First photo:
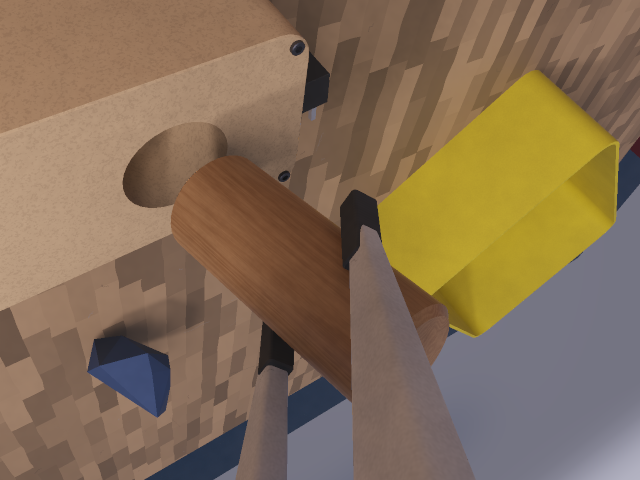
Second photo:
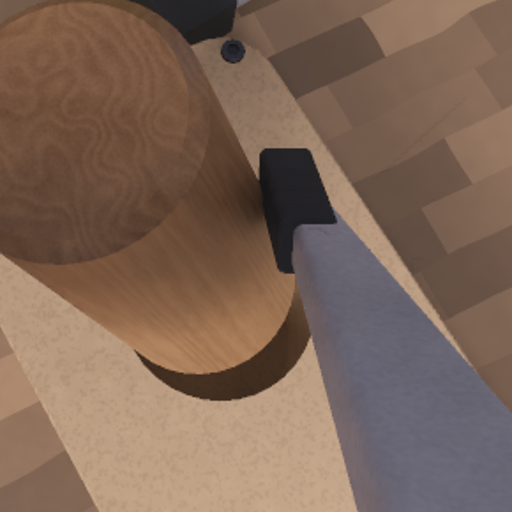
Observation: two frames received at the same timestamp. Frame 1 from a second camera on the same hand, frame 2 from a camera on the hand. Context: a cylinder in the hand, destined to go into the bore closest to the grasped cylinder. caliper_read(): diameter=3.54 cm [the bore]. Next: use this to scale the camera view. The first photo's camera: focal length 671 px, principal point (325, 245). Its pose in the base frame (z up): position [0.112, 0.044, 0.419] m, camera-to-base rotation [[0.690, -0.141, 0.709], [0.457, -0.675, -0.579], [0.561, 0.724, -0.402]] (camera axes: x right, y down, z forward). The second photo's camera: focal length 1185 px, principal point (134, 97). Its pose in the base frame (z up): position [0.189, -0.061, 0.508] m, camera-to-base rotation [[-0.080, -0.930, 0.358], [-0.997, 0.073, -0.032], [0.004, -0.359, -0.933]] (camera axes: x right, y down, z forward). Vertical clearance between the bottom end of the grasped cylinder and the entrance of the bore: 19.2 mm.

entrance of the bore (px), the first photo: (177, 166)
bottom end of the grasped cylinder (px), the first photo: (213, 200)
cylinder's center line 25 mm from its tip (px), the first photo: (267, 246)
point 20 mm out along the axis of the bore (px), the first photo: (209, 212)
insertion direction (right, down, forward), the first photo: [-0.56, -0.72, 0.40]
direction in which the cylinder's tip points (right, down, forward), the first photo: [-0.68, -0.53, 0.50]
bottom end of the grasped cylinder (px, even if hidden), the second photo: (201, 279)
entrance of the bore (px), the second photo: (218, 301)
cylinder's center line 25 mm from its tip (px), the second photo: (169, 241)
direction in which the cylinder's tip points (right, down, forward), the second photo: [0.24, 0.37, 0.90]
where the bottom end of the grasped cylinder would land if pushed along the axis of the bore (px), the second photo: (195, 302)
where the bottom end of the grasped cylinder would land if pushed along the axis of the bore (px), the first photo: (182, 156)
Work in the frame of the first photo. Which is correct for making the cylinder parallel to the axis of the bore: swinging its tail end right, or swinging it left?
left
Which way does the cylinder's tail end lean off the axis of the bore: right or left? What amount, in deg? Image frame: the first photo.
right, 12°
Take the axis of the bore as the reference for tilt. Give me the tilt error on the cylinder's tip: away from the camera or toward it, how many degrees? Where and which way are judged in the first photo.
Away from the camera, 9°
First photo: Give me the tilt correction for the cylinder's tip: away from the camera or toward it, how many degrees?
Toward the camera, 9°
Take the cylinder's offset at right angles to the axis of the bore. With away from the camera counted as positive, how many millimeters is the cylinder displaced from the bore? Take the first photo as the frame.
-2.8 mm
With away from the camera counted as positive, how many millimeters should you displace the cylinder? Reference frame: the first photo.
2.8 mm
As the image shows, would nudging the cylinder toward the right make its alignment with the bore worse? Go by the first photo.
Yes
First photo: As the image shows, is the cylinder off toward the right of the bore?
Yes
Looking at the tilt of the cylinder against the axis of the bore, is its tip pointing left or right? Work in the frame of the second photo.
right
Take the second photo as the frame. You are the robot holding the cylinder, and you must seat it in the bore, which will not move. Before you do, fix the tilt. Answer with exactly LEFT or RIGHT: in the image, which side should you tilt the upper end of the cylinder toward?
RIGHT
